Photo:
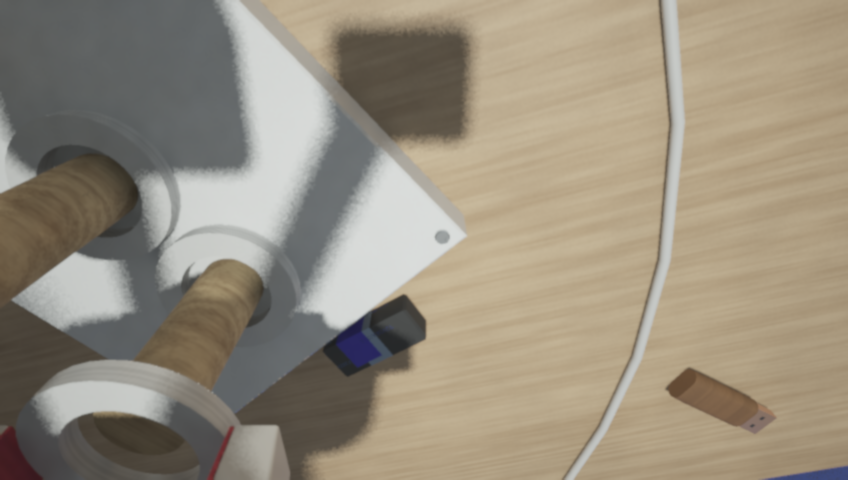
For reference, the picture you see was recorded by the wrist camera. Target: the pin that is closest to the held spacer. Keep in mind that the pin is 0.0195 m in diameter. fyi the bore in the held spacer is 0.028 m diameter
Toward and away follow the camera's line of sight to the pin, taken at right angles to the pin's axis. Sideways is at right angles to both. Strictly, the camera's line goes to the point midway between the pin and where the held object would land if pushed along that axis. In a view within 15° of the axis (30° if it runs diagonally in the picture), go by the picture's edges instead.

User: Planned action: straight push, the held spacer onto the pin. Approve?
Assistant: Yes. It's lined up and straight, so slide it straight on.
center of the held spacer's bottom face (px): [145, 434]
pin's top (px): [140, 426]
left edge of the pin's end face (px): [95, 407]
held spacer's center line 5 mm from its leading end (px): [132, 454]
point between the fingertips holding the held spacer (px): [134, 450]
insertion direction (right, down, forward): [0.00, -0.48, 0.88]
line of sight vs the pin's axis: 57.0°
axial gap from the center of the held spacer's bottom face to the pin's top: 1.1 mm
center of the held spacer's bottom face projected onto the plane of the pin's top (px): [148, 429]
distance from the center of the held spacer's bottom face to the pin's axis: 1.8 mm
